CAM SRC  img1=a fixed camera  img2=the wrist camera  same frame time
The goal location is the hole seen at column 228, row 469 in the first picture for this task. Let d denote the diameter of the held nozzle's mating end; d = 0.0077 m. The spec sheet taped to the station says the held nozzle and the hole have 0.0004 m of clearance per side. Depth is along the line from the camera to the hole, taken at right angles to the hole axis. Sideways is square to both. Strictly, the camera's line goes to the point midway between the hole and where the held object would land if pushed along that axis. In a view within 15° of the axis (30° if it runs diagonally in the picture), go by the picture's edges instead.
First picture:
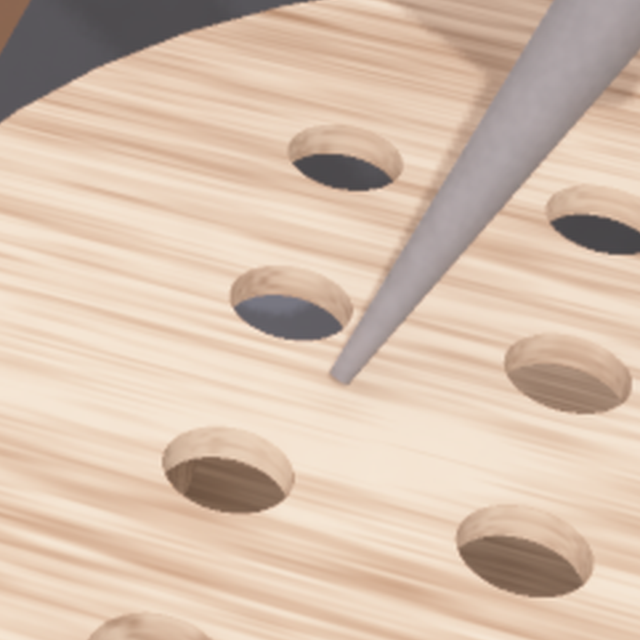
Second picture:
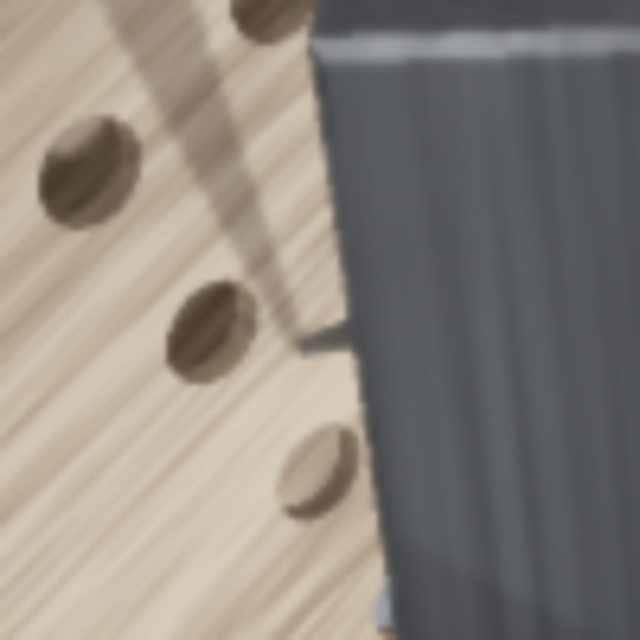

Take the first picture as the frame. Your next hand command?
Swing the held nozzle's back end 24° left and 23° to the near side, pivoting on its tip. Shift the held nozzle 5.9 mm left and 10.9 mm to the near side. Then slide it straight in.
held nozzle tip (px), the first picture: (339, 377)
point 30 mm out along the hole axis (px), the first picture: (294, 86)
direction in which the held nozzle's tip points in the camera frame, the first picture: [-0.51, 0.81, 0.28]
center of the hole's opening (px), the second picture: (319, 472)
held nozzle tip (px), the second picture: (304, 347)
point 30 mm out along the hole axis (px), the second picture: (575, 639)
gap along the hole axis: 0.6 mm
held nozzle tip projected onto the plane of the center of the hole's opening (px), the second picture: (299, 344)
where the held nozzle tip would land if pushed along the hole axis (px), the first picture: (338, 384)
